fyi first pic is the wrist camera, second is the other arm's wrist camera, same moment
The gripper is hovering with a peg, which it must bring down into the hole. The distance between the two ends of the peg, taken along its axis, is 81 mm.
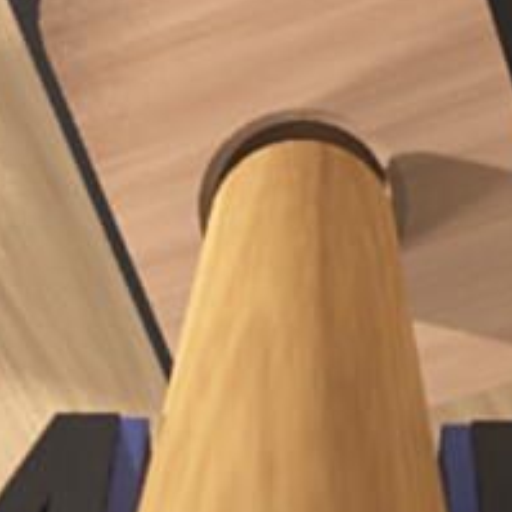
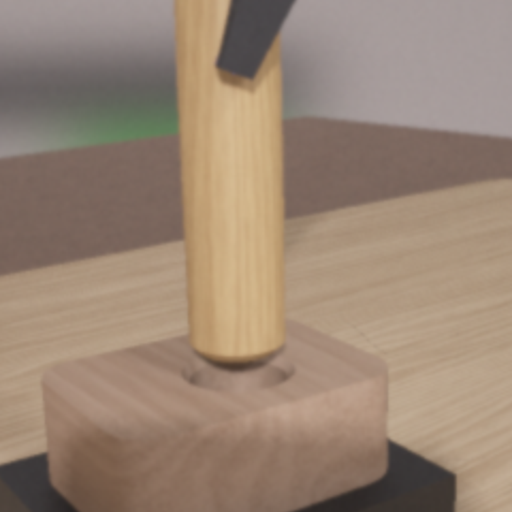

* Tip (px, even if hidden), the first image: x=302, y=223
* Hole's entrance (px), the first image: x=302, y=210
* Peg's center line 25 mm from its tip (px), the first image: x=300, y=308
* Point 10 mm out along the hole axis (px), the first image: x=302, y=238
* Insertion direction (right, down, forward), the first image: [-0.03, -0.30, 0.95]
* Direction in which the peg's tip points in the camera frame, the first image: [-0.03, -0.30, 0.95]
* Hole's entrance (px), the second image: x=238, y=370
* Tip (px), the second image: x=237, y=348
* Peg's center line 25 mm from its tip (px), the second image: x=234, y=227
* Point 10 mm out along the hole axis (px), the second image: x=236, y=323
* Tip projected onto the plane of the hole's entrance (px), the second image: x=238, y=370
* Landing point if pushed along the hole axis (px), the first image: x=302, y=210

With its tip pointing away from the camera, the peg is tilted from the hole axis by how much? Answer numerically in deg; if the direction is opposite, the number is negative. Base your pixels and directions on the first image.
0.0
